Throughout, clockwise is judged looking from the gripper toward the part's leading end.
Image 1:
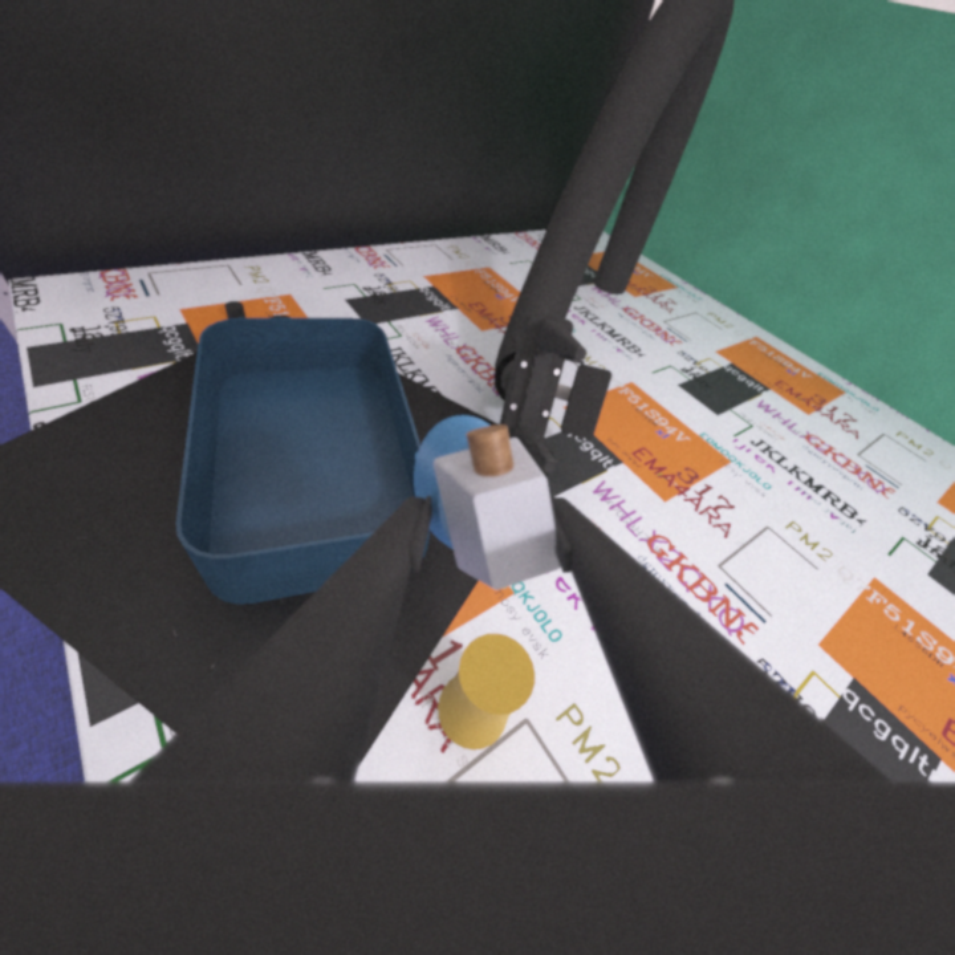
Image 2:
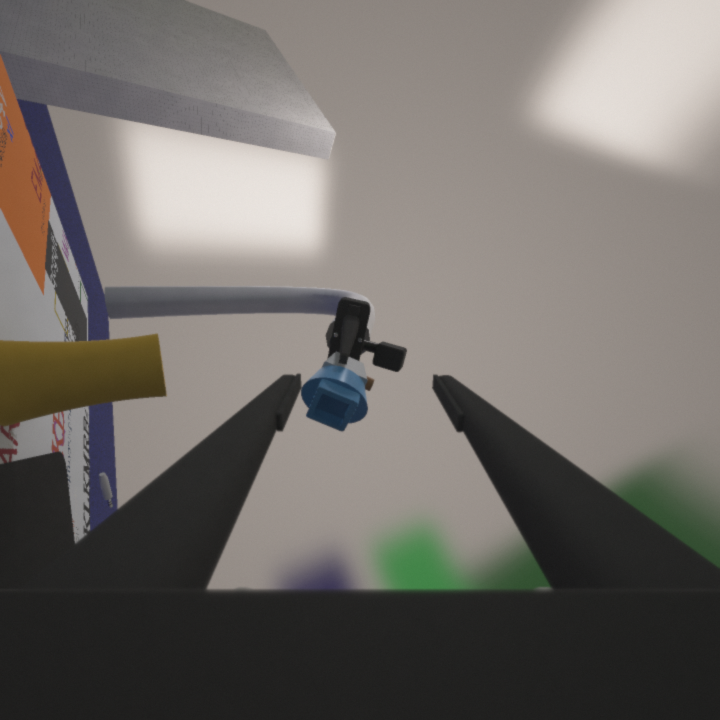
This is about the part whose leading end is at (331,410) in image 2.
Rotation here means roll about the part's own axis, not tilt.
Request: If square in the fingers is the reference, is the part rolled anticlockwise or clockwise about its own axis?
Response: anticlockwise
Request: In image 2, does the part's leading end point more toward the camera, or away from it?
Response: toward
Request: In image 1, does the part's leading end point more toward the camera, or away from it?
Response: away
